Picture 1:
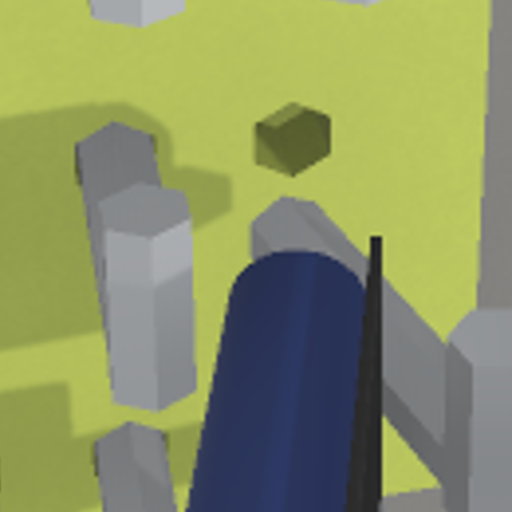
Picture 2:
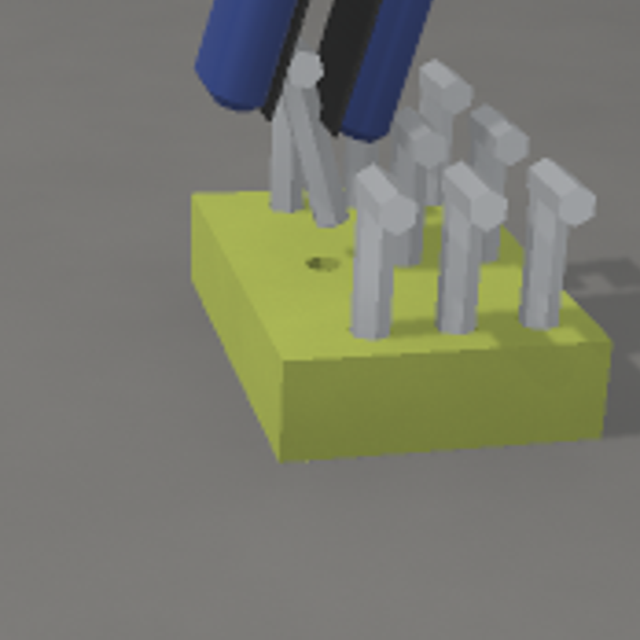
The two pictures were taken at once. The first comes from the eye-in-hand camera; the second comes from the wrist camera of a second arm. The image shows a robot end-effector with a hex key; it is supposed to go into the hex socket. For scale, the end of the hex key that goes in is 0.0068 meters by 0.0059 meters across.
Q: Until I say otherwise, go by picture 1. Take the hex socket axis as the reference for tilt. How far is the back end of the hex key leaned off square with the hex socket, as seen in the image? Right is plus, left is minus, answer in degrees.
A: 16°
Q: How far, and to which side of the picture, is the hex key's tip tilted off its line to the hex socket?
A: 16° to the left
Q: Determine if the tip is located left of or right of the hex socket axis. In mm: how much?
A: Left, 3.1 mm
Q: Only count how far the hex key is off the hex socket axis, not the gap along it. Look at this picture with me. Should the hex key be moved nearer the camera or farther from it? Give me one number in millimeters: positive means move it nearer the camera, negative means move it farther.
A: +3.4 mm
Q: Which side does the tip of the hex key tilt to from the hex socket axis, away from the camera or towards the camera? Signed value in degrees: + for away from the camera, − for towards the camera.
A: -5
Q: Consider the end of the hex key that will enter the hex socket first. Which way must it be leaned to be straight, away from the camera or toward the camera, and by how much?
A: Away from the camera, 5°
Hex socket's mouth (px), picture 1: (292, 139)
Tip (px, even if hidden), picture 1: (280, 227)
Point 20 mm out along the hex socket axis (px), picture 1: (340, 280)
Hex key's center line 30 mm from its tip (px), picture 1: (474, 447)
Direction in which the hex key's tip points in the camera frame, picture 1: [-0.54, -0.39, 0.75]
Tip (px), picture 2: (332, 221)
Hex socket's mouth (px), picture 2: (324, 263)
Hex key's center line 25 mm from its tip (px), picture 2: (298, 92)
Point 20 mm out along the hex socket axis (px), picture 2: (329, 157)
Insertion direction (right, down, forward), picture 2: [-0.04, 0.92, 0.40]
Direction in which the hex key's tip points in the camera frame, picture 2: [0.24, 0.87, 0.44]
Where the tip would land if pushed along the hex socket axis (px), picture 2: (330, 255)
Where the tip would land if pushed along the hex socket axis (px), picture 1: (267, 183)
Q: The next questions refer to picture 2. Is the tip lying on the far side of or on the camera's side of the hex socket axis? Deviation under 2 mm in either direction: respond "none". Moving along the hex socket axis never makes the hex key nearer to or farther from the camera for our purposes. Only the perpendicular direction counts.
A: Far side
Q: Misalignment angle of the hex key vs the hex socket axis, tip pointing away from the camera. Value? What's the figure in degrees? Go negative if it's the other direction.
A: 4
